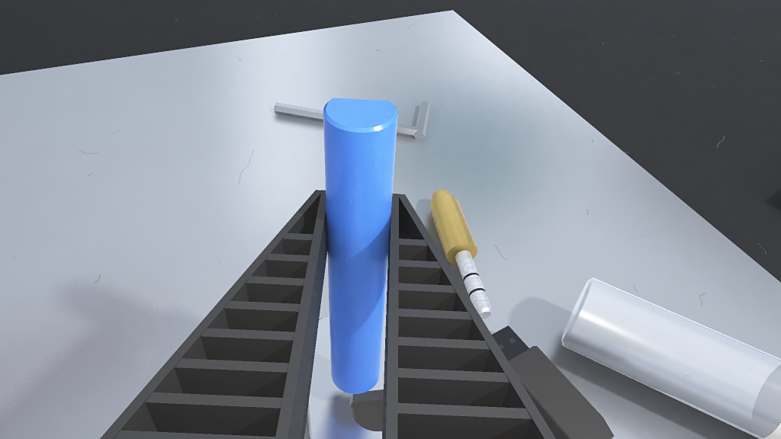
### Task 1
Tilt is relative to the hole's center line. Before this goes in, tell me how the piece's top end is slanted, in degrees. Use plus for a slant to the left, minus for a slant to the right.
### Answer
+3°
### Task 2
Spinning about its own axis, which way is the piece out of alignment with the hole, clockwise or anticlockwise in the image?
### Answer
It's out clockwise.
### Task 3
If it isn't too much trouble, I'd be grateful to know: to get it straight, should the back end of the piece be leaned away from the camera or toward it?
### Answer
Toward
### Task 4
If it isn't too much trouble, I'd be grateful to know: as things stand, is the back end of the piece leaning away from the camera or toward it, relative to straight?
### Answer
Away
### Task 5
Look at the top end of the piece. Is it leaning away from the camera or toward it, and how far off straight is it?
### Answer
Away from the camera, 2 degrees
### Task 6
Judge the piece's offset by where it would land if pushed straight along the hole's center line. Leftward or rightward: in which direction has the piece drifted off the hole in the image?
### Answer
Leftward
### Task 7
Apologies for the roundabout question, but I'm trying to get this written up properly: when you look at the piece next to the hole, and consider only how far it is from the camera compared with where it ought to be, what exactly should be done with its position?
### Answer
Move it closer to the camera
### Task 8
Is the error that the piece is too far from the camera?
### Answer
Yes
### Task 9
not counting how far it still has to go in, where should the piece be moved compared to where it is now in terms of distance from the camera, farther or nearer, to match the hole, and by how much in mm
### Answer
nearer, 4 mm
